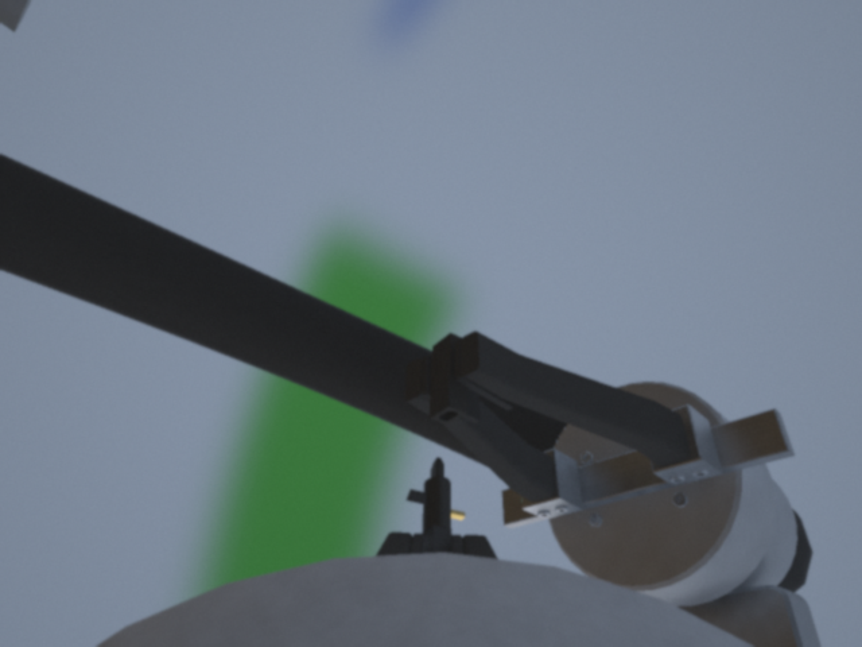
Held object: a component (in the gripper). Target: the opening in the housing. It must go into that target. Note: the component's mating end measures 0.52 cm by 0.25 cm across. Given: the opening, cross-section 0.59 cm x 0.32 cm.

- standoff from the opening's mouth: 11.1 mm
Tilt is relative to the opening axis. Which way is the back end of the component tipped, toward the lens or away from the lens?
Toward the lens
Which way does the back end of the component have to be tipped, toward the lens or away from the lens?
Away from the lens
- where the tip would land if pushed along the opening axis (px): (438, 422)
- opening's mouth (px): (448, 416)
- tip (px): (437, 460)
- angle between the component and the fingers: 46.0 degrees
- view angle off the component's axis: 57.4 degrees
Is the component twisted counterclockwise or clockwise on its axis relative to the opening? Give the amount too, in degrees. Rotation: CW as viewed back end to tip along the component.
Unclear from this view: somewhere between 8.0 degrees counterclockwise and 41.0 degrees counterclockwise. I'd look again from closer, or from another side.
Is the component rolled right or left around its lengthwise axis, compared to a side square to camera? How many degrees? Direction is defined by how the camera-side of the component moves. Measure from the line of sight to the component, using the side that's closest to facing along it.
Hard to tell from this view: somewhere between 15.0 degrees right and 47.0 degrees right. A closer look or another angle would help.
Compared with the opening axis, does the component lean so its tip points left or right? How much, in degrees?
left, 1.2 degrees
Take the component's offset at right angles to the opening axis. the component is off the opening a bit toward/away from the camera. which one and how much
away, 3.7 mm
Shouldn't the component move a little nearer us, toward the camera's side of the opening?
Yes
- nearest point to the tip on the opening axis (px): (447, 454)
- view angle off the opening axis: 61.8 degrees
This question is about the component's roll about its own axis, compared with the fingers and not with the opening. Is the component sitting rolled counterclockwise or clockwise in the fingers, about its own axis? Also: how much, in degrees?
Unclear from this view: somewhere between 40.0 degrees clockwise and 7.0 degrees clockwise. I'd look again from closer, or from another side.
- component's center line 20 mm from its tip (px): (436, 531)
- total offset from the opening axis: 4.4 mm
